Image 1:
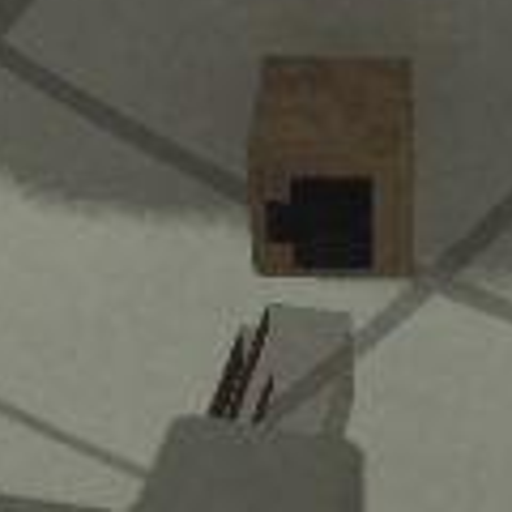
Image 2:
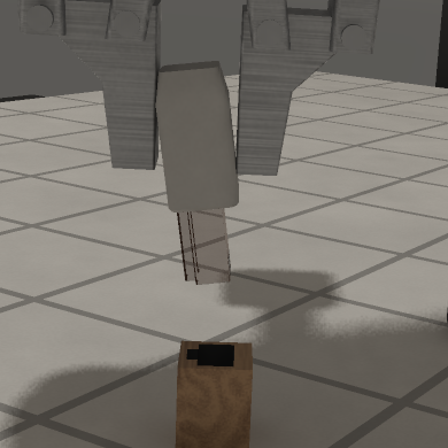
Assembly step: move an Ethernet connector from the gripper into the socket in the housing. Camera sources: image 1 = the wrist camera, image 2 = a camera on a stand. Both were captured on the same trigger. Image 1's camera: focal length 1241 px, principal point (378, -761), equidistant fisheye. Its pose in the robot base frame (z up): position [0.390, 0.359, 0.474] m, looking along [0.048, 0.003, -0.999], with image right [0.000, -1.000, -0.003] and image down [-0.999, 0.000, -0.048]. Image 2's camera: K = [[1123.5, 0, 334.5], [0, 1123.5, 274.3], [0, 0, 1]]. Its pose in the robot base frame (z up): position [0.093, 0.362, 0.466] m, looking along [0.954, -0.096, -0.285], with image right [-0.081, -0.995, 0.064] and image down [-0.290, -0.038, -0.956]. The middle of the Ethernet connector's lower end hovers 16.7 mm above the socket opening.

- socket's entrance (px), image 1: (331, 224)
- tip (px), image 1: (312, 351)
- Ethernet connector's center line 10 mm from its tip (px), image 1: (286, 437)
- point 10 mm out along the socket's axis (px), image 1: (327, 297)
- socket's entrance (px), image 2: (216, 355)
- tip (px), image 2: (213, 275)
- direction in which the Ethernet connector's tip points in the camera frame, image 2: [0.08, 0.96, 0.28]
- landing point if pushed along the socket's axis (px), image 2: (211, 354)
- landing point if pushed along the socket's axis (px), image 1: (320, 224)
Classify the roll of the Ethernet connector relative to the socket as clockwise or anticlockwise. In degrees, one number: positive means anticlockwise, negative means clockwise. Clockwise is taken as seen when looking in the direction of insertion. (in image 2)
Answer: 0.0
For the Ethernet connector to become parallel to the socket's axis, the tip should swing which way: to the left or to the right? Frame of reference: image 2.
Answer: left
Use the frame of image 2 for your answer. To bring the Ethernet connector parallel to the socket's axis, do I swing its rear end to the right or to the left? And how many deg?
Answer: 8.2 degrees right
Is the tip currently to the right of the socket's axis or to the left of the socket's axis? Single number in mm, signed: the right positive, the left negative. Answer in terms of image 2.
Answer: -1.0
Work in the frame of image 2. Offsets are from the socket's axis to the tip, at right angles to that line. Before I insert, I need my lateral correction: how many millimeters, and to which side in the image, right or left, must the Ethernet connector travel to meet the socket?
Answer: 1.0 mm, right
